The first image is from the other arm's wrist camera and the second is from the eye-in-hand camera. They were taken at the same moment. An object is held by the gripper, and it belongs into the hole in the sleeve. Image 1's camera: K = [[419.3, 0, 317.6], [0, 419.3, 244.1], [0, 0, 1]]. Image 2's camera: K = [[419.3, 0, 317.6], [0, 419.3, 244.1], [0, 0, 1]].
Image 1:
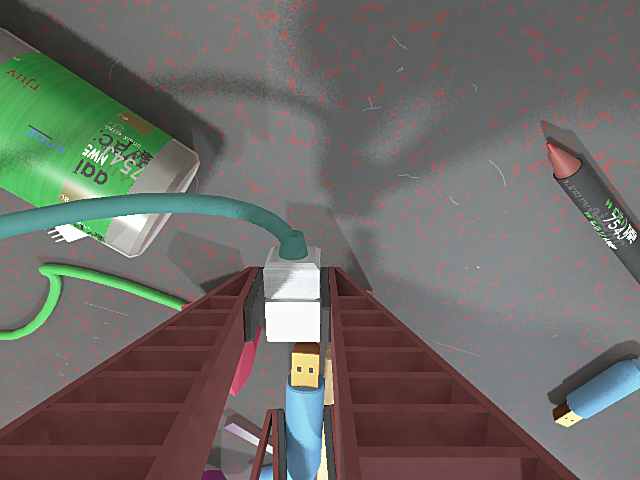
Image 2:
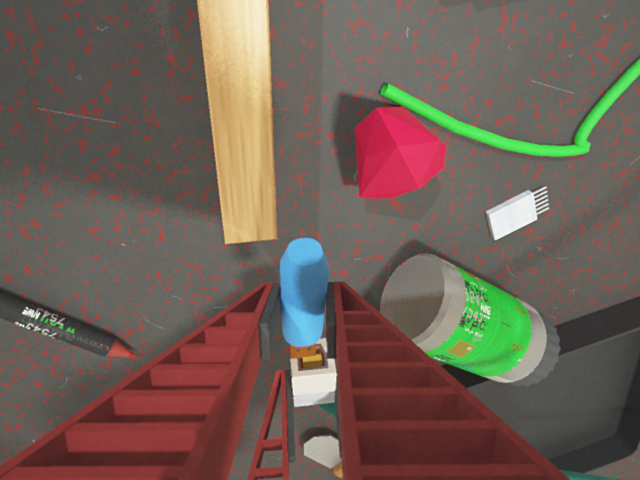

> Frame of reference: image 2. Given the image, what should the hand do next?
Swing the object's tail end 2 deg left and 4 deg away from the camera, pivoting on its tip. Twist it 3 deg clockwise, as seen from its tail end. Shift the object 3.4 mm right. Then slide it straight in.

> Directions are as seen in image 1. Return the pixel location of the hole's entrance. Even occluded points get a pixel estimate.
(295, 328)

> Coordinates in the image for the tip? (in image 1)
(307, 346)

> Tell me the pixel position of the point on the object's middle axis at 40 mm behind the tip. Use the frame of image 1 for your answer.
(303, 450)

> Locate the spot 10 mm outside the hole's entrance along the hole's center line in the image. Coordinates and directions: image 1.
(295, 356)

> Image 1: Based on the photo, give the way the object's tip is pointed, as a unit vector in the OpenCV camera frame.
[0.04, -0.95, -0.32]

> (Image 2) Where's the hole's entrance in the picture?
(312, 356)

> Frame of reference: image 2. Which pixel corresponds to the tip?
(301, 347)

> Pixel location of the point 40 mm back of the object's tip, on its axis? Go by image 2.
(304, 275)

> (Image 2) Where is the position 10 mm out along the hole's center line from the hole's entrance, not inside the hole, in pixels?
(311, 341)

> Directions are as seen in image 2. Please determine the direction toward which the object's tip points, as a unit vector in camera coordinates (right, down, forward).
[-0.05, 0.64, 0.76]

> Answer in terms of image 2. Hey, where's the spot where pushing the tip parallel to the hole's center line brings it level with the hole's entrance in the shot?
(302, 357)

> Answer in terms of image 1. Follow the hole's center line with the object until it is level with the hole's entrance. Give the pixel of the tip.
(306, 328)

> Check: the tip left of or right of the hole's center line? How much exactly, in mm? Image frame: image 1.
right, 3.4 mm

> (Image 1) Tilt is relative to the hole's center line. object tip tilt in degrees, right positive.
2

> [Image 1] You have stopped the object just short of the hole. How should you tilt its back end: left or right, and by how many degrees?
Right, 2°
